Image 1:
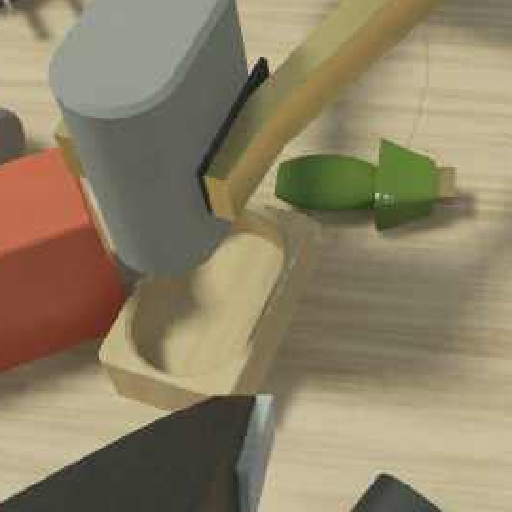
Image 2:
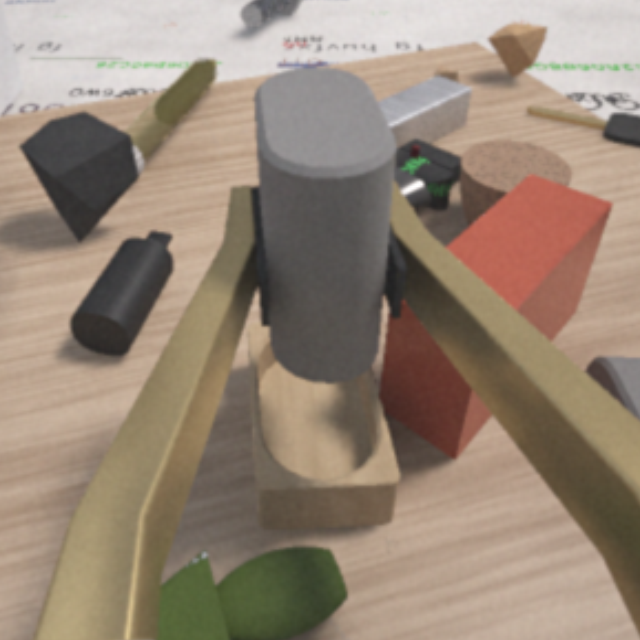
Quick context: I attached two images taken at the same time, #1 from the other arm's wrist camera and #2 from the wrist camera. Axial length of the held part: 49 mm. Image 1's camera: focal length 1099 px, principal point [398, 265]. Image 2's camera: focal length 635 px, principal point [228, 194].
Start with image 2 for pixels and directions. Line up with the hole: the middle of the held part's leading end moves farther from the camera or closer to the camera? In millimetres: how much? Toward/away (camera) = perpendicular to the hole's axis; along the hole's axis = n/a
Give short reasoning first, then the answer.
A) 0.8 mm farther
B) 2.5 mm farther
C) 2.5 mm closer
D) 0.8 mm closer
Image 2: lower end at [317, 312], hole at [314, 391]
Image 1: lower end at [190, 197], hole at [208, 285]
Let g be the gap along the axis, d the offset away from image 2's camera, and s the offset to the right in image 2
s ≈ 0.4 mm
In image 2 it looks 16.6 mm out along the axis: 0.62 g + 0.78 d = 16.6
In image 1 it looks 18.1 mm out along the axis: 0.55 g - 0.57 d + 0.61 s = 18.1
Solving: g = 29.9 mm, d = -2.5 mm
Answer: B
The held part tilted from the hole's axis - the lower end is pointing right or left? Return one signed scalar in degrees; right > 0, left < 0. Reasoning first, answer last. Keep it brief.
Lower end at [317, 312]
30 mm back along its center line: [318, 200]
If it were straight, that would be at [320, 200]
The difference has a component of 2.2 px left
At about 5.26 px/mm, that's 2.2 / 5.26 = 0.4 mm
Its rear end leans asin(0.4 / 30) = 1° that way, so its lower end points right
Answer: +1
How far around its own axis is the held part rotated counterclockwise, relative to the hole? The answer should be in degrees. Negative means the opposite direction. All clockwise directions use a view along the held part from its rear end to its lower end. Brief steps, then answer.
Across its lower end, its midline runs from [272, 315] to [363, 309]
Matched to the hole, that would run from [272, 315] to [363, 309]
So it's rolled about 0°
Answer: 0
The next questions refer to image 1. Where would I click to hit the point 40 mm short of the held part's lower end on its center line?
[152, 60]
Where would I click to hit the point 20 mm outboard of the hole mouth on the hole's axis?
[193, 235]
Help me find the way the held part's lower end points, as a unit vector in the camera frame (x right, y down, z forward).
[0.00, 0.53, 0.85]
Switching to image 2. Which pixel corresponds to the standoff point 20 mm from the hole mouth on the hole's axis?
[315, 335]
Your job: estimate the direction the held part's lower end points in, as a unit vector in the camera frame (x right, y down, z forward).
[0.07, 0.83, 0.56]
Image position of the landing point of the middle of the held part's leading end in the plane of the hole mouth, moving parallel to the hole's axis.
[315, 400]
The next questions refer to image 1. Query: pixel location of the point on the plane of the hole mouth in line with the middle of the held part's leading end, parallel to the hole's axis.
[213, 275]
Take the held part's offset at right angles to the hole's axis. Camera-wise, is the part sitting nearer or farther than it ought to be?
farther
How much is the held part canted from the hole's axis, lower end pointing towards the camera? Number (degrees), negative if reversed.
-1
